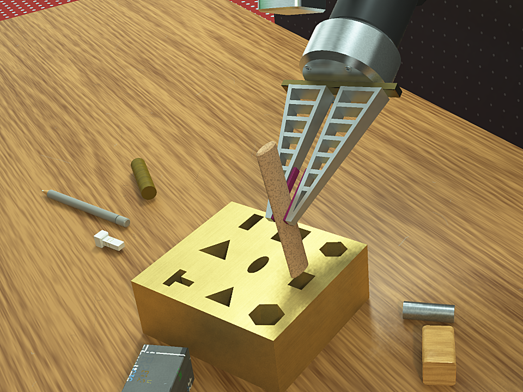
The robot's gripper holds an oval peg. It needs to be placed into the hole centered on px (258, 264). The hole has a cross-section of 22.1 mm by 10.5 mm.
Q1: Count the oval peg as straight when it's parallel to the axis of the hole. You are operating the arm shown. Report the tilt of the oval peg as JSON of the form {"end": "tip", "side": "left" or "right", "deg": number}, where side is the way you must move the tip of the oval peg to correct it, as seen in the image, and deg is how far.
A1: {"end": "tip", "side": "left", "deg": 8}
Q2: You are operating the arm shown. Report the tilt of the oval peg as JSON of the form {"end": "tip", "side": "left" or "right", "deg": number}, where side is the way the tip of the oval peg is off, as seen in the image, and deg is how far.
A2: {"end": "tip", "side": "right", "deg": 8}
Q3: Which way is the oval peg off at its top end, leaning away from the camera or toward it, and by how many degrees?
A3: Away from the camera, 4°
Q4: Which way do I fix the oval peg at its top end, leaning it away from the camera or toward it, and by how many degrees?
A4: Toward the camera, 4°
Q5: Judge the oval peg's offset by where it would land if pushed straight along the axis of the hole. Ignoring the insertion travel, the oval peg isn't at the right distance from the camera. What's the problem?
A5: It's too close to the camera.
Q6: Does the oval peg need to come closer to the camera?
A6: No.
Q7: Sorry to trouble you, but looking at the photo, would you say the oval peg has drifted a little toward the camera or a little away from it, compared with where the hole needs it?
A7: toward
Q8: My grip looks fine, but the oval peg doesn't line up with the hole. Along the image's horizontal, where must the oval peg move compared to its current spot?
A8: To the left of it.
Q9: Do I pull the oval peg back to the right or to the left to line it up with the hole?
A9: left
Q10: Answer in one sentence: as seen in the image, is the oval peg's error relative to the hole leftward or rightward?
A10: Its error is rightward.
